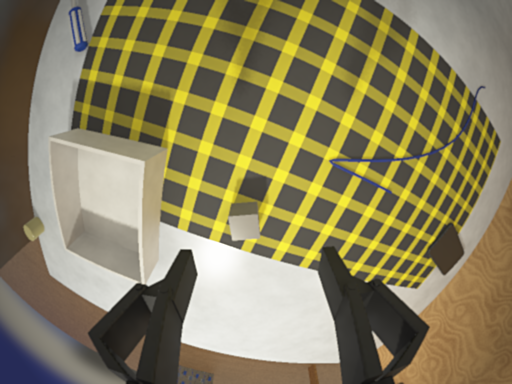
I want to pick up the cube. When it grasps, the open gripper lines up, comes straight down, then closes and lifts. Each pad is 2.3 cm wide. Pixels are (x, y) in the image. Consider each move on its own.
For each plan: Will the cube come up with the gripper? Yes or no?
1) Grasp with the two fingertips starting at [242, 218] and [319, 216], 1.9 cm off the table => No
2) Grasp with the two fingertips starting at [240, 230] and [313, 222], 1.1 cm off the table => No
